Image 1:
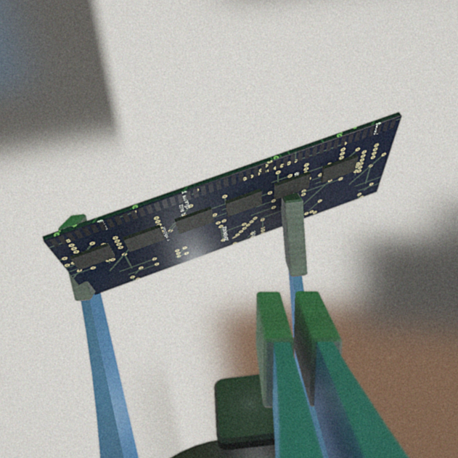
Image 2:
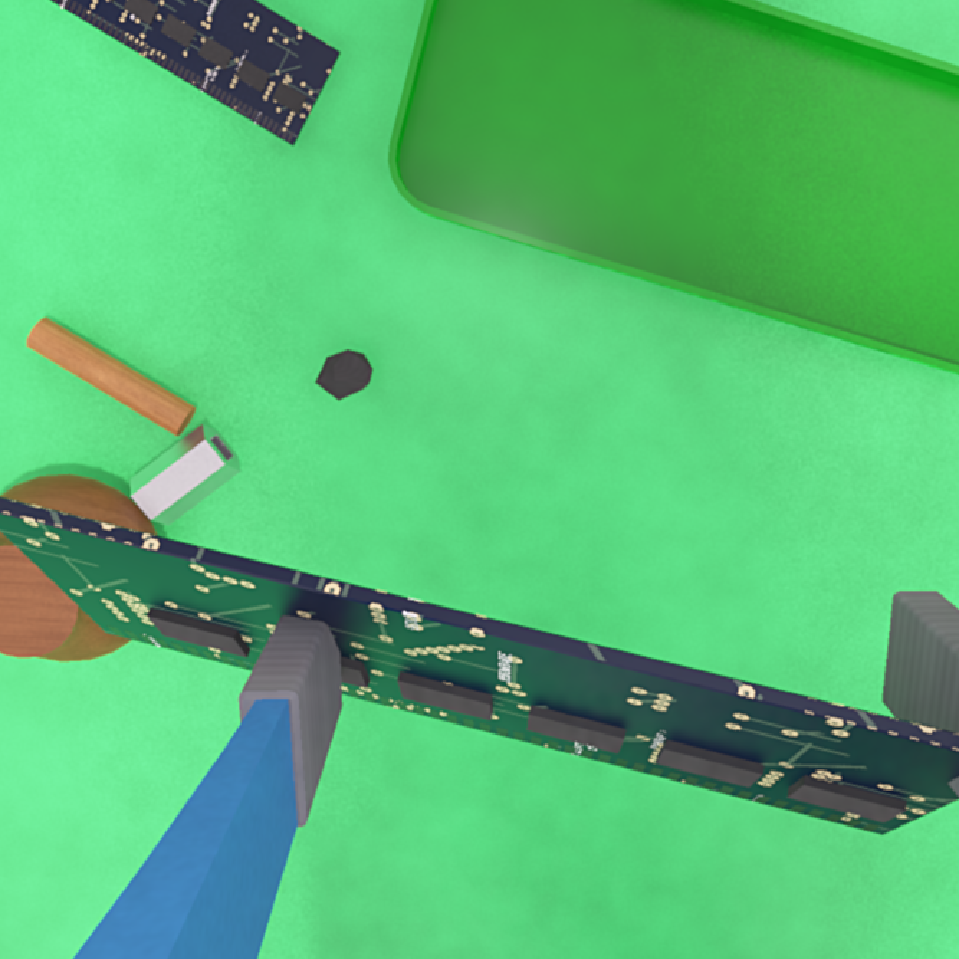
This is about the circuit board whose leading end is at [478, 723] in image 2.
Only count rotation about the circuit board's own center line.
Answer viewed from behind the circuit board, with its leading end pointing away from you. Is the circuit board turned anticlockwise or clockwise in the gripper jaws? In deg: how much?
15° clockwise

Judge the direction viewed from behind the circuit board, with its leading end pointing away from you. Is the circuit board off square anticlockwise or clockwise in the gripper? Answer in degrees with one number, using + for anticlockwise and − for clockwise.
-15
